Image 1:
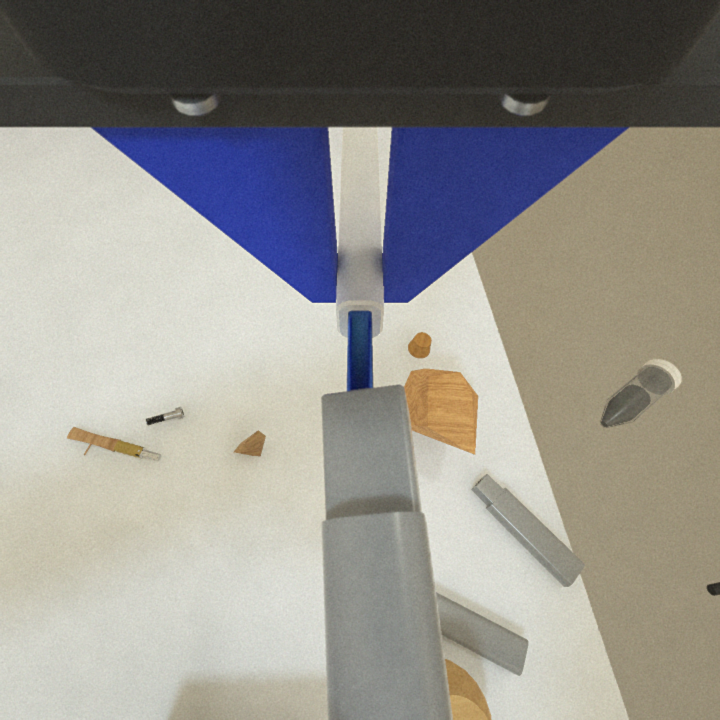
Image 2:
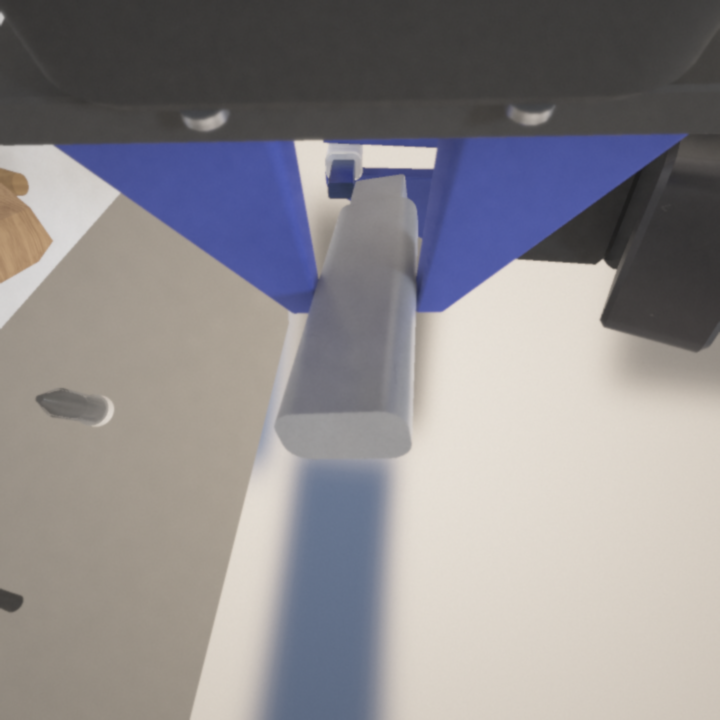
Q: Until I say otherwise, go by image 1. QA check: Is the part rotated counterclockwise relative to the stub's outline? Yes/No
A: Yes
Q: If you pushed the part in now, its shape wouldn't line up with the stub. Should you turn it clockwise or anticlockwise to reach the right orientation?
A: Turn it clockwise.
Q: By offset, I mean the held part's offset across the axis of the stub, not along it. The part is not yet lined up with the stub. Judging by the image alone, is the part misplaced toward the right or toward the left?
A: Toward the right
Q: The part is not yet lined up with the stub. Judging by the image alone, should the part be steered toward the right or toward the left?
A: Toward the left
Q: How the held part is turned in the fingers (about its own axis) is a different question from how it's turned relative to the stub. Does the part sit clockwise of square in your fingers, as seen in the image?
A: No
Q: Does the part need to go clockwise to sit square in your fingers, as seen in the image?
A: Yes
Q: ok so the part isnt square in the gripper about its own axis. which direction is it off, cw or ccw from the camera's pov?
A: ccw
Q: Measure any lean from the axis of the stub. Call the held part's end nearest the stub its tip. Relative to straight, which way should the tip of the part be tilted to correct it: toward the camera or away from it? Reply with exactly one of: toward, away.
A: away
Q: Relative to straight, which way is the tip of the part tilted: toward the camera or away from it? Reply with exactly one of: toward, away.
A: toward
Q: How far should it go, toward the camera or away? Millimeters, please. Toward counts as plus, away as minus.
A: -12.7 mm
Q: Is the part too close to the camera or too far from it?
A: Too close
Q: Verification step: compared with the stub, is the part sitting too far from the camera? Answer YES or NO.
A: NO
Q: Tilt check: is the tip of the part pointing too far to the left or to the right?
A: left
